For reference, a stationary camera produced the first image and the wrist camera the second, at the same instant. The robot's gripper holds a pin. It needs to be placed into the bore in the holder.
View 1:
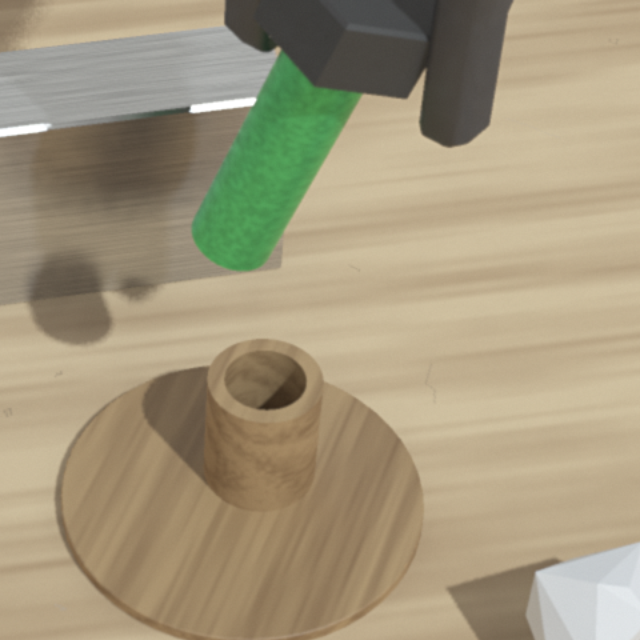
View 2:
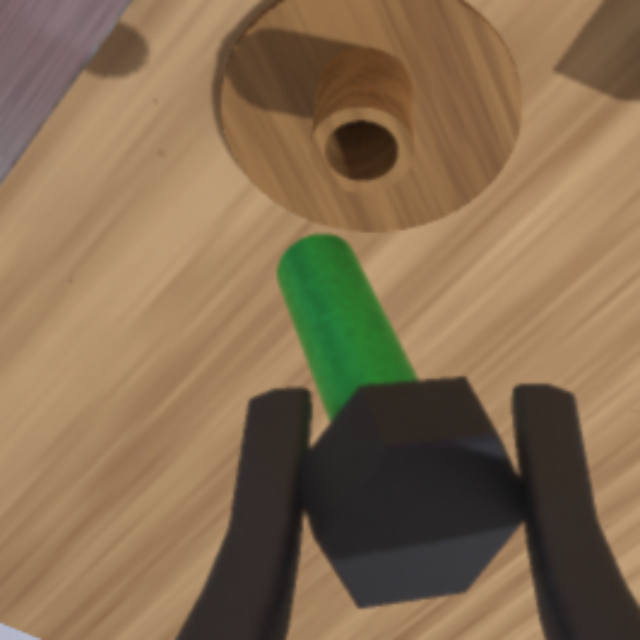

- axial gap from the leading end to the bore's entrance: 24 mm
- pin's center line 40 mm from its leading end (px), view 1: (342, 33)
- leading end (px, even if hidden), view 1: (227, 244)
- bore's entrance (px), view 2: (361, 151)
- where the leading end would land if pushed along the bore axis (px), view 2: (324, 164)
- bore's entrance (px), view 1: (265, 380)

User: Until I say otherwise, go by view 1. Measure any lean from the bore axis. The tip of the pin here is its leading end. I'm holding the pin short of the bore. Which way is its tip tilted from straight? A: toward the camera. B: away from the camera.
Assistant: B

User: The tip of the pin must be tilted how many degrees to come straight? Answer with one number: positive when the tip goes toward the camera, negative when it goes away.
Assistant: +5°
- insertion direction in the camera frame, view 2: [-0.02, -0.50, 0.86]

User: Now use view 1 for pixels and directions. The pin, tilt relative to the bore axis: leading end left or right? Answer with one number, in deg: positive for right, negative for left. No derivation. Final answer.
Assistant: -18

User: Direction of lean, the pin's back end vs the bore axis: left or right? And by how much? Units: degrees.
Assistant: right, 18°
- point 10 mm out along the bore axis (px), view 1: (269, 330)
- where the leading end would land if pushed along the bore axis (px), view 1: (221, 369)
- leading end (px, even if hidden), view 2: (314, 263)
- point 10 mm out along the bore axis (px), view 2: (359, 188)

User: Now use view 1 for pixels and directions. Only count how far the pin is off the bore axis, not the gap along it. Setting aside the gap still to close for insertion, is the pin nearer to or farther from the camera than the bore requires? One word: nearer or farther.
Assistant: farther

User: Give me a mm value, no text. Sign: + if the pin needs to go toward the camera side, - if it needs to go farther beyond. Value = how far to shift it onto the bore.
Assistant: 2
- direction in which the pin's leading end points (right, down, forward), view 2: [-0.31, -0.37, 0.88]
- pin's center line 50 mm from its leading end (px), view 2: (427, 523)

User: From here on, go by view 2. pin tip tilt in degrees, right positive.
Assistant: -16
